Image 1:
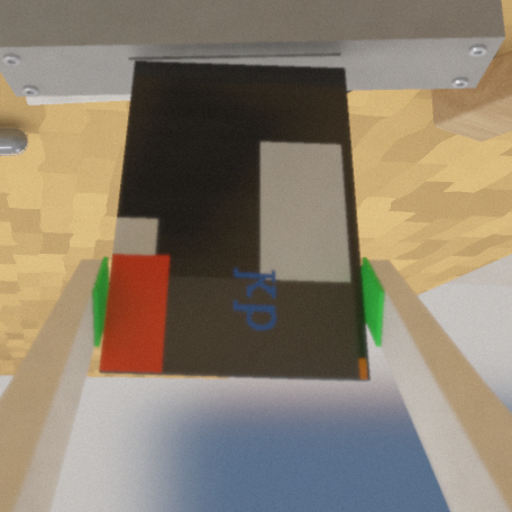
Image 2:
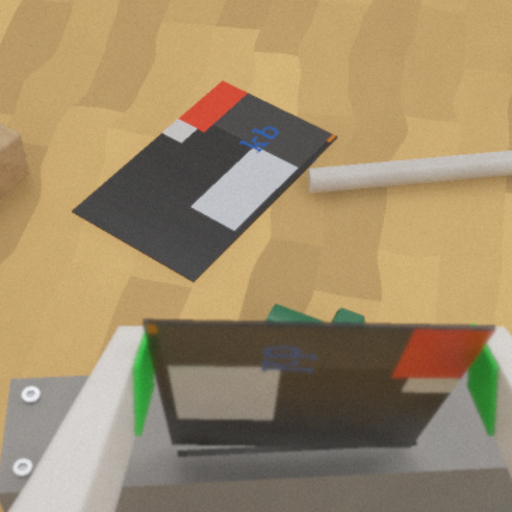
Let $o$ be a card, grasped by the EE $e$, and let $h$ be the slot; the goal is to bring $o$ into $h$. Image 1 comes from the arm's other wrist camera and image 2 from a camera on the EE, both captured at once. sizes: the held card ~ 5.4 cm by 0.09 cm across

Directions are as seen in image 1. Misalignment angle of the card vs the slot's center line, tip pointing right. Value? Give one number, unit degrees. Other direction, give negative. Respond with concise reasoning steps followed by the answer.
Tip at [239, 64]
50 mm back along its center line: [237, 226]
If it were straight, that would be at [242, 254]
The difference has a component of 4.7 px left
At about 4.32 px/mm, that's 4.7 / 4.32 = 1.1 mm
Its tail end leans asin(1.1 / 50) = 1° that way, so its tip points right
Answer: 1
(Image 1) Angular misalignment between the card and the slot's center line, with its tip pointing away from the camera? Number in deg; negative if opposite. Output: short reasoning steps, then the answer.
If it were straight, the card would be seen about 64° from end-on
It's seen about 46° from end-on
Its tail end leans 64 - 46 = 18° closer to the camera, so its tip points farther from the camera
Answer: 18
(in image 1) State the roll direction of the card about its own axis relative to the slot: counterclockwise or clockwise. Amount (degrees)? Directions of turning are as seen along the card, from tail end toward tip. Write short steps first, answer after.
Across its tip, its midline runs from [140, 61] to [339, 68]
Matched to the slot, that would run from [140, 65] to [340, 64]
So it's rolled about 3° clockwise
Answer: clockwise, 3°
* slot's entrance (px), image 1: [234, 56]
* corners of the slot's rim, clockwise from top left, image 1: [130, 57], [339, 52], [338, 56], [131, 60]
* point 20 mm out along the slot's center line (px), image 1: [234, 128]
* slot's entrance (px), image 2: [297, 447]
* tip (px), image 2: [291, 444]
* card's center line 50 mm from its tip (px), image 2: [305, 386]
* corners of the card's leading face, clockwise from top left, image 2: [178, 441], [404, 444], [404, 448], [178, 445]
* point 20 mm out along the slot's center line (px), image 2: [299, 399]
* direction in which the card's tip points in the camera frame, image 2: [-0.05, 0.37, 0.93]
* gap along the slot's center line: 2.7 mm
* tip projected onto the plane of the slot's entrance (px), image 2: [291, 451]
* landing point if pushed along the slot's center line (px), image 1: [239, 55]
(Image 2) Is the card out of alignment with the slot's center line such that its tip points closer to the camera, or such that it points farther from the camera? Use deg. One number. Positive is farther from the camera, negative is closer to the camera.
18
